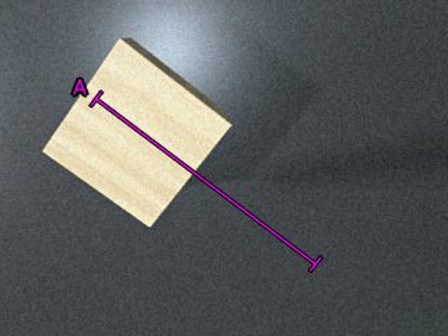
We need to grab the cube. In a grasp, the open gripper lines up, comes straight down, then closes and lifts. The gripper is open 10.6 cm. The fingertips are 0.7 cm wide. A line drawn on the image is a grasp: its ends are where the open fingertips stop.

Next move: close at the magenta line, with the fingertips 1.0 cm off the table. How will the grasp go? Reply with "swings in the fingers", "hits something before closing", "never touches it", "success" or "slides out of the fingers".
hits something before closing
